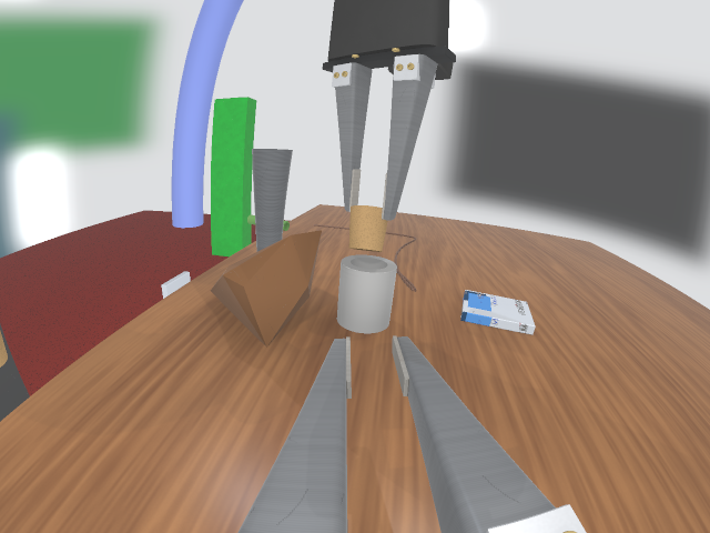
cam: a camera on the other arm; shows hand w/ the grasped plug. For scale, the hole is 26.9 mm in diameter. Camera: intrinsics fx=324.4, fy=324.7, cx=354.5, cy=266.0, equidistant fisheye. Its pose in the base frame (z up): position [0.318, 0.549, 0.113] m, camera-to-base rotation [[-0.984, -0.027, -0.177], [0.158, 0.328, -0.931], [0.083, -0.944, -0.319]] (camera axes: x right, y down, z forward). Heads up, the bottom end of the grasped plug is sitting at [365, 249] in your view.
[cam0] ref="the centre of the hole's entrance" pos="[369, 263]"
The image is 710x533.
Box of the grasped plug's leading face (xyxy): [349, 248, 381, 251]
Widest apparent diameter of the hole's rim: 37 px
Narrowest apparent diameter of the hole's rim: 11 px
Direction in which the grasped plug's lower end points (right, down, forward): [-0.11, 0.99, 0.01]
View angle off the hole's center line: 72.2°
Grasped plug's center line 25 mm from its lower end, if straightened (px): [368, 214]
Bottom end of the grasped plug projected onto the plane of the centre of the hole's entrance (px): [364, 263]
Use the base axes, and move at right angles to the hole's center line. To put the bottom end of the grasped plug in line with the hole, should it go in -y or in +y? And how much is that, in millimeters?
-y, 1.5 mm
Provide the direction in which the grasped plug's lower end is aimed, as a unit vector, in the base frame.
[0.08, 0.30, -0.95]
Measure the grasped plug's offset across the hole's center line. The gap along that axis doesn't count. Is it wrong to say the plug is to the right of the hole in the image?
Yes
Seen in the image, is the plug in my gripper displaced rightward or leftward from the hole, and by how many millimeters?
Leftward, 3.5 mm
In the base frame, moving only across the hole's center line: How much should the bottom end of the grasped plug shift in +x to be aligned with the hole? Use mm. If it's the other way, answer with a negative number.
-3.9
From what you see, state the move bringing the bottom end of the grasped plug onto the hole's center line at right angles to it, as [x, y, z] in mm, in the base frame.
[-3.9, -1.5, 0.0]
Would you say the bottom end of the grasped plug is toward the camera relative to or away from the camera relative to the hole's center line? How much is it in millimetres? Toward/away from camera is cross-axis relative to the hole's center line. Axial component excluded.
Can't tell exactly from this view: somewhere between 8.0 mm toward and 4.0 mm away. I'd look again from closer, or from another side.
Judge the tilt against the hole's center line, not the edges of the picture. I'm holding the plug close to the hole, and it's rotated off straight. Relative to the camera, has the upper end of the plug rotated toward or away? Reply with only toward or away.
away
